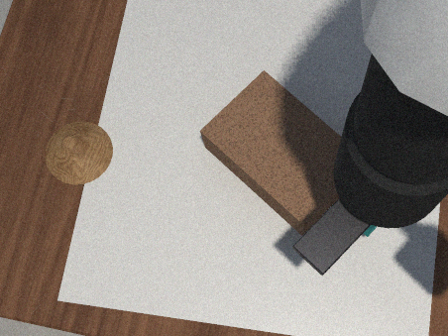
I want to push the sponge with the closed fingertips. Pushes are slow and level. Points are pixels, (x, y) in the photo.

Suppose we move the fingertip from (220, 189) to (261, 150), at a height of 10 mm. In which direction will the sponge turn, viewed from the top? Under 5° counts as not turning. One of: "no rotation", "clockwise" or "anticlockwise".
clockwise
